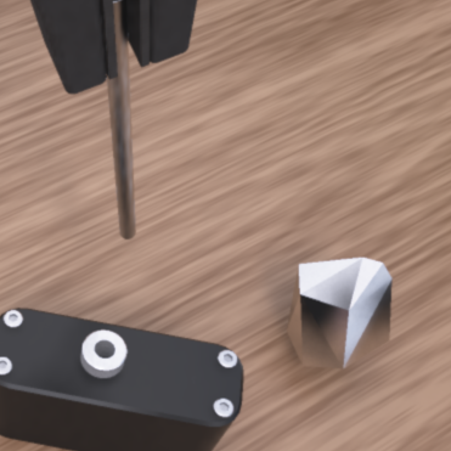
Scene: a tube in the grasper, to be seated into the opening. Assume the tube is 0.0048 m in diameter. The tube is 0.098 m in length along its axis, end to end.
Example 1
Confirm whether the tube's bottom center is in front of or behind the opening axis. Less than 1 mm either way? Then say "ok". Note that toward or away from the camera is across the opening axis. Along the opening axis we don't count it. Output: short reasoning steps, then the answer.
Bottom at [127, 232], opening at [104, 349]
Gap along the axis ≈ 3.5 mm
Pushed straight in, it lands at [126, 238]
Its miss has a component of 112.0 px away from the viewer
Scale that way ≈ 2.92 px/mm
Offset = 112.0 / 2.92 = 38.4 mm
So: behind
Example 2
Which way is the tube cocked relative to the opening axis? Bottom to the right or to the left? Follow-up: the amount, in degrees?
right, 8°
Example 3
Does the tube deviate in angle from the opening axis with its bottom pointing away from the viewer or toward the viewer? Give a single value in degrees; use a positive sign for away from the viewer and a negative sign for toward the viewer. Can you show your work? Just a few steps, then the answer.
Bottom at [127, 232]
50 mm back along its center line: [122, 139]
If it were straight, that would be at [158, 111]
The difference has a component of 31.4 px toward the viewer
At about 3.13 px/mm, that's 31.4 / 3.13 = 10.0 mm
Its tail end leans asin(10.0 / 50) = 12° that way, so its bottom points away from the viewer
So: +12
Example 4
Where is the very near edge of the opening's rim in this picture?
[102, 358]
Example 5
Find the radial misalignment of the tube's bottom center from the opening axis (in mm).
38.4 mm
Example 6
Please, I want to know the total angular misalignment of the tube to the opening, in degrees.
14°
